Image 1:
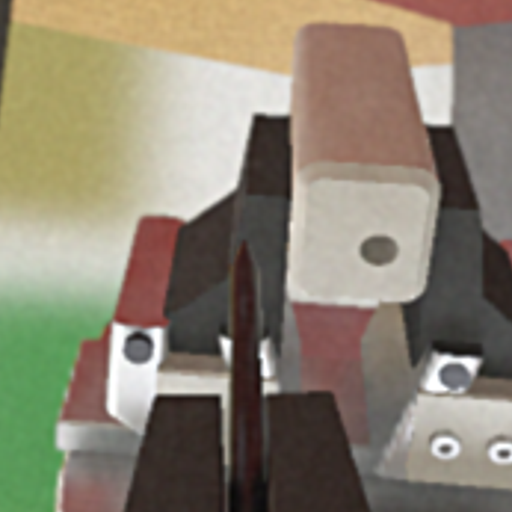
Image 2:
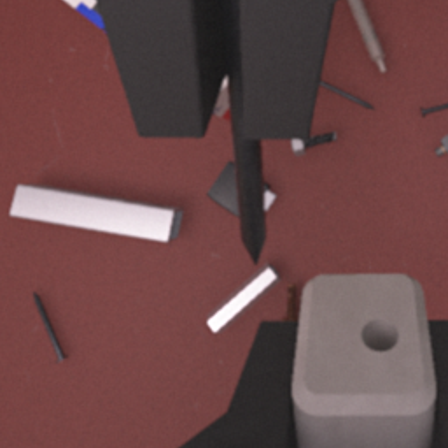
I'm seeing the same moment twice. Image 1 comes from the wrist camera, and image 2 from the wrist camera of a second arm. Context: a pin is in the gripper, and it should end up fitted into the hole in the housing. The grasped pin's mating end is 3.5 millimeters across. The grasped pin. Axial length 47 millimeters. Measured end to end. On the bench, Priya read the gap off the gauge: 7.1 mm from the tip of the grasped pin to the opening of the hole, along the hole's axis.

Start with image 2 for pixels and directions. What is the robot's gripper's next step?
Swing the pin's rear end 3 degrees left and 4 degrees to the far side, pivoting on its leading end. Shift the pin 16.5 mm right and 8.1 mm to the near side. Then slide it straight in.
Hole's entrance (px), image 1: [379, 250]
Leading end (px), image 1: [244, 240]
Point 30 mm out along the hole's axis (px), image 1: [405, 454]
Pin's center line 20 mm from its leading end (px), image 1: [246, 381]
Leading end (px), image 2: [255, 263]
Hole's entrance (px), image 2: [380, 334]
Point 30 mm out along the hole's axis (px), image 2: [381, 152]
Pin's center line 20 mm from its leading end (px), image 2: [247, 150]
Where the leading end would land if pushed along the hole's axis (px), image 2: [260, 299]
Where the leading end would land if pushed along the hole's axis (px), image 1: [247, 203]
